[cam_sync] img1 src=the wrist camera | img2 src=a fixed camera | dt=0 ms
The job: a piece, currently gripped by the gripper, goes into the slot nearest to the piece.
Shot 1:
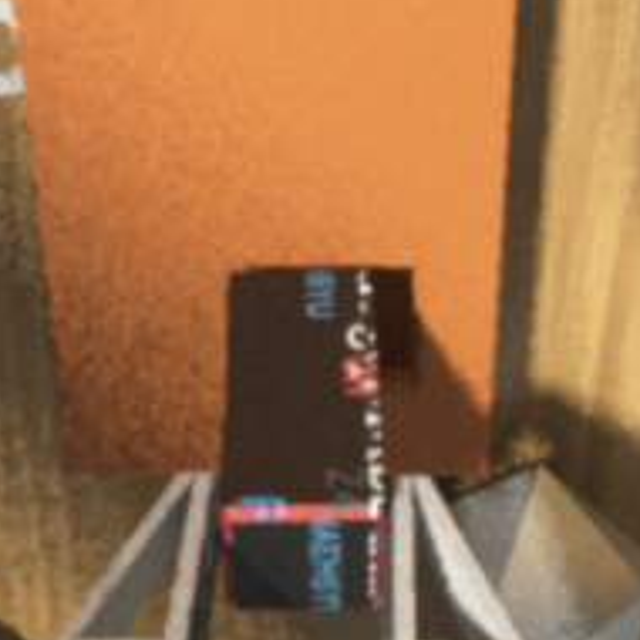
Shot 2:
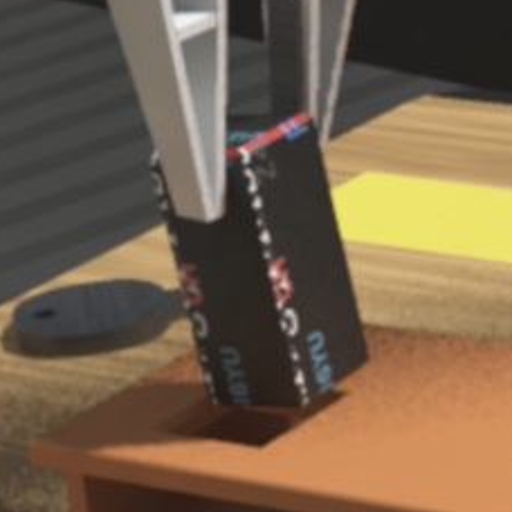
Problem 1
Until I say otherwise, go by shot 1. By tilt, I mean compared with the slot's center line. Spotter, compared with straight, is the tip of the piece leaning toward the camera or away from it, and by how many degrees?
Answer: Toward the camera, 6.2°
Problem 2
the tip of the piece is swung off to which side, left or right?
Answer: left
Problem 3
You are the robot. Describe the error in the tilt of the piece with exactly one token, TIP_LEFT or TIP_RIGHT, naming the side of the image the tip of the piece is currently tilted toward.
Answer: TIP_LEFT
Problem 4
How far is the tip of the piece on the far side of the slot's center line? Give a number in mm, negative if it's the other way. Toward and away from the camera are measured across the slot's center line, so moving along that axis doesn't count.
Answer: -3.9
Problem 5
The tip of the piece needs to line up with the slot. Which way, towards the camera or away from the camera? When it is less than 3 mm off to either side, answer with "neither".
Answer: away
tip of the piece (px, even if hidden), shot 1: [300, 315]
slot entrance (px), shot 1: [342, 331]
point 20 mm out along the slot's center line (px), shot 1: [342, 451]
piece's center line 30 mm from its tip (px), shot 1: [302, 532]
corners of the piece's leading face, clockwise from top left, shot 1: [238, 271], [360, 269], [360, 357], [242, 359]
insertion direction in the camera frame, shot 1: [0.00, -0.55, 0.84]
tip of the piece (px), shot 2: [291, 386]
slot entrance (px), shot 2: [246, 413]
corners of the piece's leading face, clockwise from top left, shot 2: [220, 405], [281, 365], [362, 367], [302, 408]
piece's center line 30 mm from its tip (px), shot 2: [237, 161]
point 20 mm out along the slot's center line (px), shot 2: [226, 264]
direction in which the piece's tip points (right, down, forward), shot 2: [0.21, 0.92, 0.33]
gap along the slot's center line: 2.4 mm
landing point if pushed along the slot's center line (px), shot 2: [293, 404]
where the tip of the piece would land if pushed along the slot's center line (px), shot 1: [301, 302]
